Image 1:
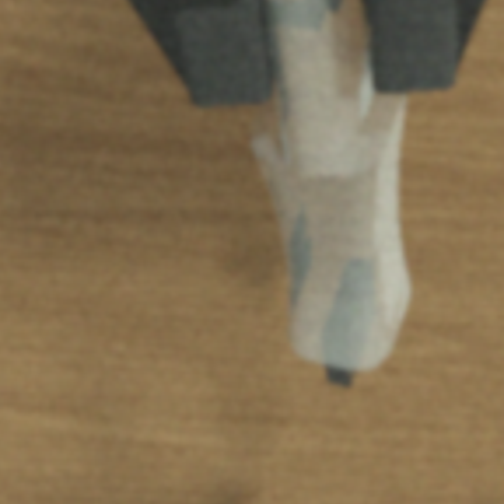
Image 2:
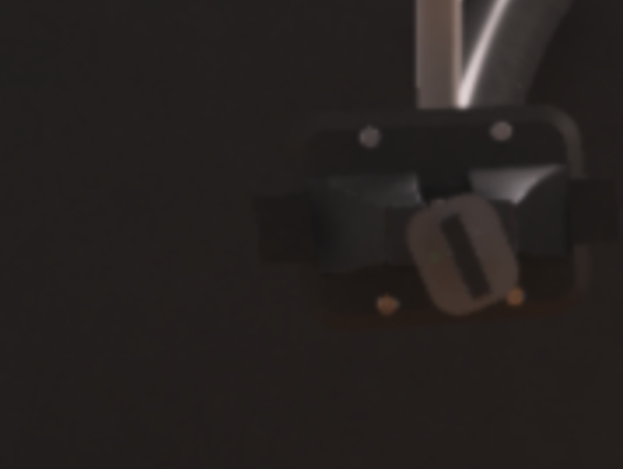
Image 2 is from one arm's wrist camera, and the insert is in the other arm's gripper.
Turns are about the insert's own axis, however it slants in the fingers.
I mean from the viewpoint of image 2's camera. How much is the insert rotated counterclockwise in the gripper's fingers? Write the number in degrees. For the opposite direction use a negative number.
18

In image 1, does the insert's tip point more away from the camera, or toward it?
away
